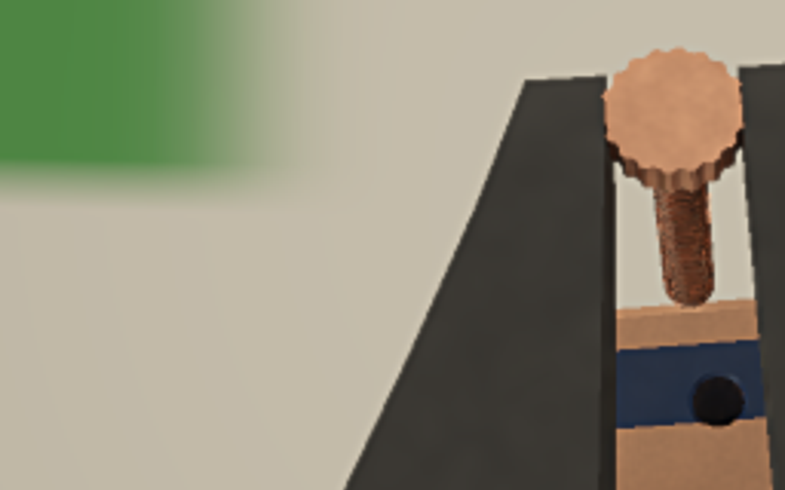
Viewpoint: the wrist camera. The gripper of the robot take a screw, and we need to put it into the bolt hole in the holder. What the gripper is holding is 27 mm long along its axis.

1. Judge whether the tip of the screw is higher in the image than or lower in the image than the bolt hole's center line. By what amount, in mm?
Higher, 3.5 mm
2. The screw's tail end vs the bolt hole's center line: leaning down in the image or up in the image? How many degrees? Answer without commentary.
Up, 10°
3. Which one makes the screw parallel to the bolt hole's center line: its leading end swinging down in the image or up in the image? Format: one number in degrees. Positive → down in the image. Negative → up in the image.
-10
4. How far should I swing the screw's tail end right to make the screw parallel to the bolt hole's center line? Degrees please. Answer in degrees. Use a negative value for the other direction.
-3
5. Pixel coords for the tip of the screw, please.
[689, 286]
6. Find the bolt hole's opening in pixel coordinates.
[718, 400]
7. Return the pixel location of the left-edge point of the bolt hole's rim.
[692, 401]
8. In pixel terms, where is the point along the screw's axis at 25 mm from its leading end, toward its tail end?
[675, 124]
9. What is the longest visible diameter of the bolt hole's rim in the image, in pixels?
52 px
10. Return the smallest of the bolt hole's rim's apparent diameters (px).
50 px
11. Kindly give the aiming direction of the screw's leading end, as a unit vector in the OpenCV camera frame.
[0.03, 0.47, 0.88]
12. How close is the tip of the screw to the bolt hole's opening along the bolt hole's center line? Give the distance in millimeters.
Unclear when looking along the axis: about 21 to 41 mm. A look from the side would help.
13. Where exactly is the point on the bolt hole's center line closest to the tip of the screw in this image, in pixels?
[693, 329]
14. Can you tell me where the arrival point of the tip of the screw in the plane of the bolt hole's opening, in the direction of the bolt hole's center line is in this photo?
[714, 362]
